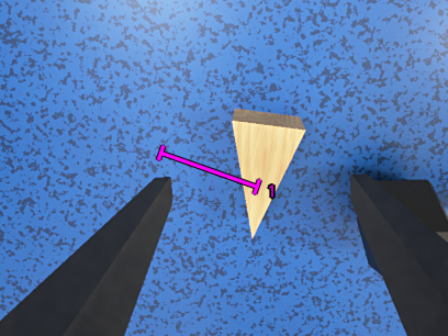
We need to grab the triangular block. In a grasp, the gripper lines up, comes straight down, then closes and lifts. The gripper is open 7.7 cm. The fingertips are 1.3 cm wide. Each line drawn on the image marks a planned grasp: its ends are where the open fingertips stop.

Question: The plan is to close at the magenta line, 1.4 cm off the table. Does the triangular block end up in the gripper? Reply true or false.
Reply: false
